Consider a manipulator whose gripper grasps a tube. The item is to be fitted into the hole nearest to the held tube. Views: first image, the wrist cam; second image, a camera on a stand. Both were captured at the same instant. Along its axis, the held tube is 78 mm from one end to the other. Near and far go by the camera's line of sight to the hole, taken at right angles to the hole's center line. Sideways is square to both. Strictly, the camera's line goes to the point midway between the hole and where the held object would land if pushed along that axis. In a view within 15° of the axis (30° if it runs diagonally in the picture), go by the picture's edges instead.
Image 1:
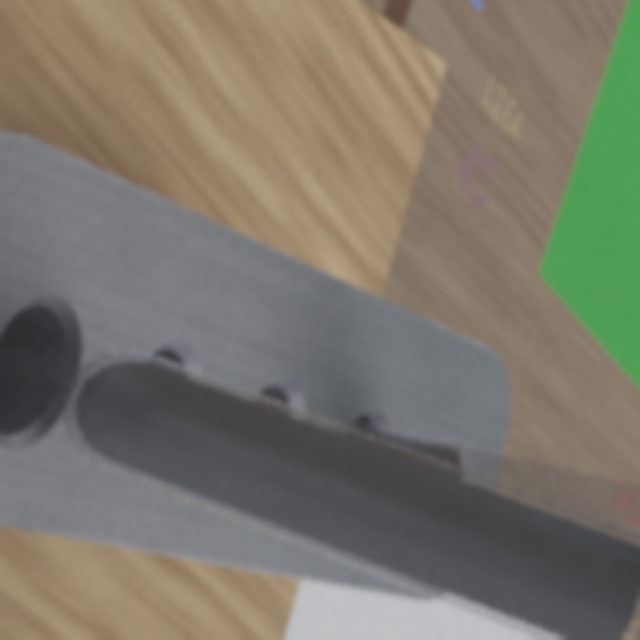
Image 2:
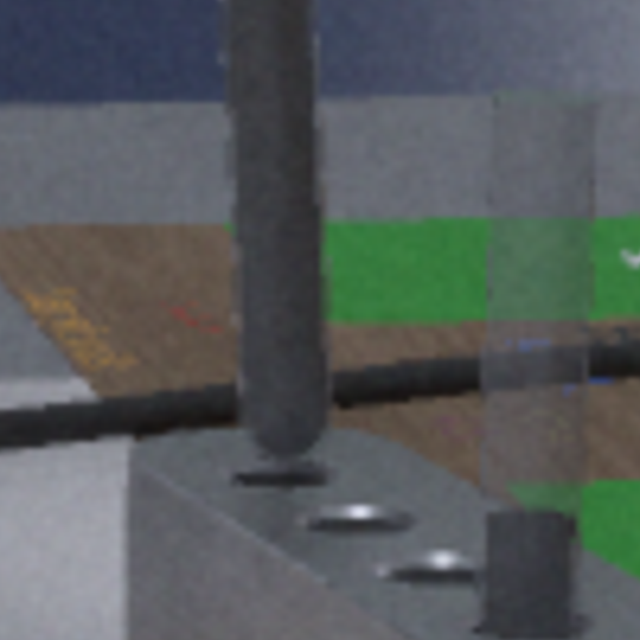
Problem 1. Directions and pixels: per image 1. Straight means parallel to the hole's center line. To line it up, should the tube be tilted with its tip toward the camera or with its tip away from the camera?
Tilt it 4° with its tip away from the camera.

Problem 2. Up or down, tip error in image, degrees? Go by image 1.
Up 6°

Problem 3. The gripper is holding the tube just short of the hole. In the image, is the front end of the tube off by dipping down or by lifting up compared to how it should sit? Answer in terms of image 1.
up

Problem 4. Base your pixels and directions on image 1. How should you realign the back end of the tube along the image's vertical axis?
Tilt it up

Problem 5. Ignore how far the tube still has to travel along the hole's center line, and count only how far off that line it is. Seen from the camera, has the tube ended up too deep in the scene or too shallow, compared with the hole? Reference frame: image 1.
Too deep
